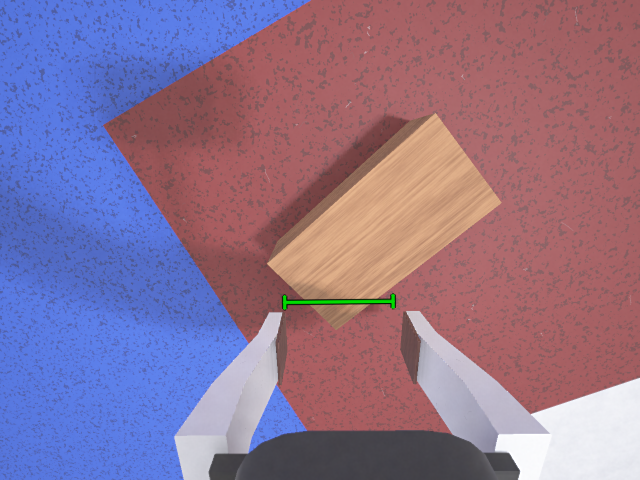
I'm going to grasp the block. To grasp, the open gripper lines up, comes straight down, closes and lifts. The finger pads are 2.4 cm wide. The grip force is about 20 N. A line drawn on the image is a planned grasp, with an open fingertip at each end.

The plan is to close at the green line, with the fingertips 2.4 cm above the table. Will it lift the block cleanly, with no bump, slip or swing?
No
